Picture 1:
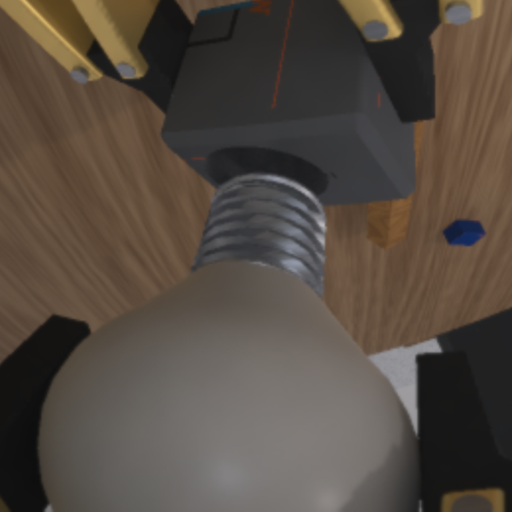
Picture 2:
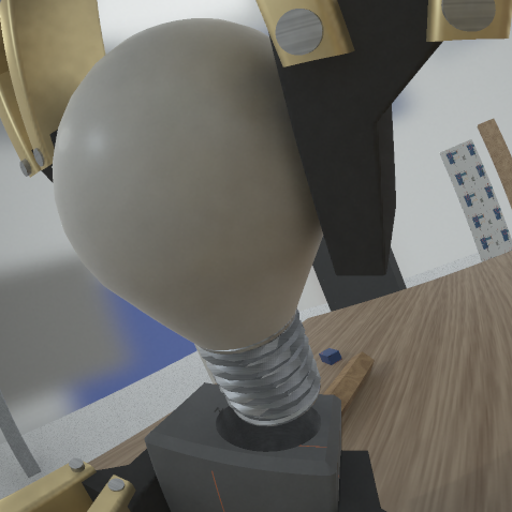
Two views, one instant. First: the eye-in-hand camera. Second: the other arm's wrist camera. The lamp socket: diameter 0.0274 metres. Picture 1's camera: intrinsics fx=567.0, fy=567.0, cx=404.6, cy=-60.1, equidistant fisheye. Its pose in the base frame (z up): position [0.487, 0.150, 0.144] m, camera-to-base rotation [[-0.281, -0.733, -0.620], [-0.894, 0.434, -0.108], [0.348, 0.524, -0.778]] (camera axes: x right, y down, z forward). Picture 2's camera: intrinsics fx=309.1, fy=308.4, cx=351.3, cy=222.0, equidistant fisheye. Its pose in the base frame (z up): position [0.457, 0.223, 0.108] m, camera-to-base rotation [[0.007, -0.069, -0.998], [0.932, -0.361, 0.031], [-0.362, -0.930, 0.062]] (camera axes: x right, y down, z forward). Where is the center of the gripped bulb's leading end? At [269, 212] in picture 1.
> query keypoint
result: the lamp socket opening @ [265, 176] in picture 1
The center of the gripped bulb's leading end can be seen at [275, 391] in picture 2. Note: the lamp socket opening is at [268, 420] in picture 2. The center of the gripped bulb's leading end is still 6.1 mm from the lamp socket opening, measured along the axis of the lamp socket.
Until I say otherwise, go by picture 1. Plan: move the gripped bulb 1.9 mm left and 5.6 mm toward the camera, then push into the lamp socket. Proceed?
No. Tilt the gripped bulb's tail end 2 deg right and 23 deg away from the camera, pivoting on its leading end. Then make that move, and guide it straight in.
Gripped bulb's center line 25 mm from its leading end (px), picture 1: [254, 300]
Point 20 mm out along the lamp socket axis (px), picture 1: [253, 262]
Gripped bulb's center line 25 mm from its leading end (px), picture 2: [243, 317]
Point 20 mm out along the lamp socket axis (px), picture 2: [262, 351]
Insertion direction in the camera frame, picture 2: [0.00, 1.00, -0.07]
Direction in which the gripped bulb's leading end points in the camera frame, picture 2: [0.17, 0.94, 0.29]
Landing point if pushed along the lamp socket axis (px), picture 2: [277, 410]
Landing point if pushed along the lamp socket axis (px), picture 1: [272, 188]
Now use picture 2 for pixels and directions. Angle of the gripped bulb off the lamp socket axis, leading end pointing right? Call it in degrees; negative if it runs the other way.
+15
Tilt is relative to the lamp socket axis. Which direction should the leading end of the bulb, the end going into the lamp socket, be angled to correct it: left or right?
left
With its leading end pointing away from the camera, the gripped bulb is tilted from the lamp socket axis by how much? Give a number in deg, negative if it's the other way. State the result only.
+18
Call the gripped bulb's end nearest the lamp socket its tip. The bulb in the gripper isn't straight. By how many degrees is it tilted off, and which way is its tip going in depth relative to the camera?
18°, tip away from the camera
